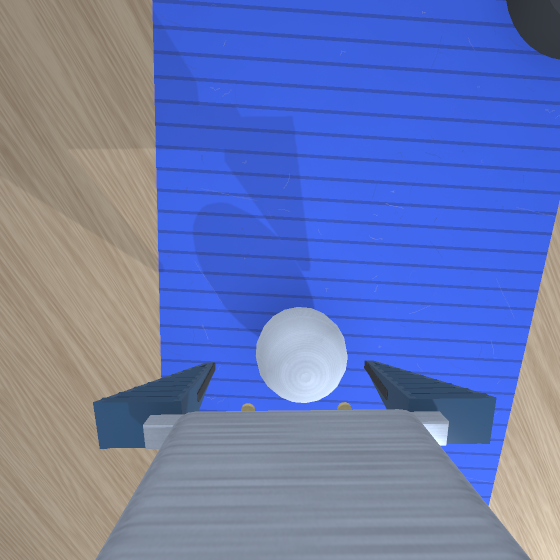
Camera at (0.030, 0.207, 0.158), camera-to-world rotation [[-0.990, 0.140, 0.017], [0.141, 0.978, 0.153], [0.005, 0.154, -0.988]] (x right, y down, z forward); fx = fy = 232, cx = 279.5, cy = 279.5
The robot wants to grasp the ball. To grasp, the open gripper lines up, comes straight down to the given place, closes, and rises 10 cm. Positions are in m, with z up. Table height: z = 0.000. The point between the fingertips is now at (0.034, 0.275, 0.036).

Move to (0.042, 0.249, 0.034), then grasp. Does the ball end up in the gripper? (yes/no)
no

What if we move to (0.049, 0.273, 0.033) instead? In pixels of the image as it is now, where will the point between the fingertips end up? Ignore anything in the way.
(263, 362)

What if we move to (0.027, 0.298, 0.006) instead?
(301, 372)

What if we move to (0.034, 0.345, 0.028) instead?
(303, 458)

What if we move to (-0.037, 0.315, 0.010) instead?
(396, 385)

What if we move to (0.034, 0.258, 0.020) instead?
(285, 327)
